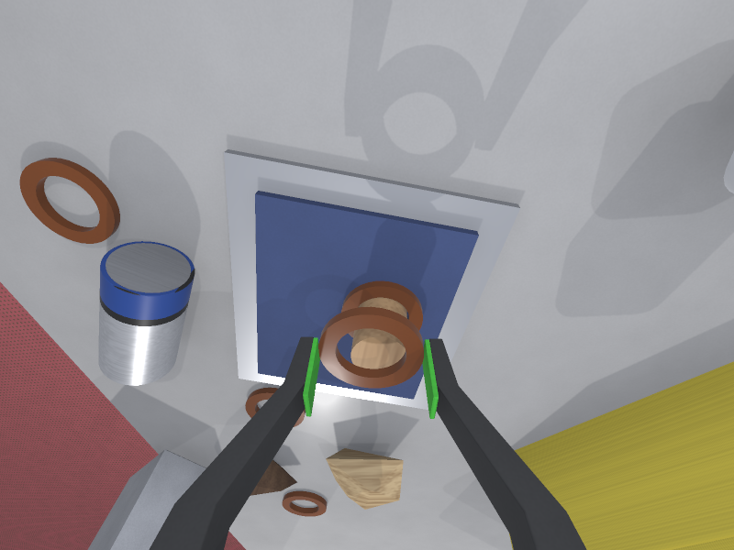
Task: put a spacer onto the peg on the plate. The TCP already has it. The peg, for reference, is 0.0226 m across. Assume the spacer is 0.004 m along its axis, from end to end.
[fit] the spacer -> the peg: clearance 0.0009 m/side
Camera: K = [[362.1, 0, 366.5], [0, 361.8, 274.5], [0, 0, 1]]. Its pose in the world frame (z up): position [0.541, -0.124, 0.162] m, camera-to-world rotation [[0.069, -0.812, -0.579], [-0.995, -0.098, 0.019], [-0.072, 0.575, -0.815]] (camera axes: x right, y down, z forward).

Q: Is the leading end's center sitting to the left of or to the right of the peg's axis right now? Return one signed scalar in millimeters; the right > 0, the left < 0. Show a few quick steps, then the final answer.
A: Leading end at [371, 345], peg at [379, 357]
Gap along the axis ≈ 7.7 mm
Pushed straight on, it lands at [372, 330]
Its miss has a component of 8.6 px to the left
Scale that way ≈ 2.62 px/mm
Offset = 8.6 / 2.62 = 3.3 mm
Final answer: -3.3
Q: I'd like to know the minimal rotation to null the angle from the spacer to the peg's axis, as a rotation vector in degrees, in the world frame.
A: [0, 0, 0]
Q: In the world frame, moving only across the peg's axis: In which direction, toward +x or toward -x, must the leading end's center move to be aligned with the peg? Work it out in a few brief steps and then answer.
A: Move to the right ≈ 3.3 mm, along [0.03, -1.00, 0.00]
Move away from the viewer ≈ 14.5 mm, along [-1.00, -0.03, 0.00]
x: 3.3 × 0.03 + 14.5 × -1.0 = -14.4 mm
Final answer: -x
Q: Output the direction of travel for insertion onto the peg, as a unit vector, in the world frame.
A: [0.00, 0.00, -1.00]
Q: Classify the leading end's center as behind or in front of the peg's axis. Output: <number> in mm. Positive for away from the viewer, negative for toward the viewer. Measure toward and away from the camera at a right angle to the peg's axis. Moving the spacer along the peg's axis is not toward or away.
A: -14.5
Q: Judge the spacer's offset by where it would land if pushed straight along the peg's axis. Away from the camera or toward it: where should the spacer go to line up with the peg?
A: Away from it
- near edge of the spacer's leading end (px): [373, 306]
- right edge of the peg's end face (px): [408, 360]
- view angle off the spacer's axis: 46 degrees
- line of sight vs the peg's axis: 48 degrees
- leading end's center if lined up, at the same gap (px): [378, 373]
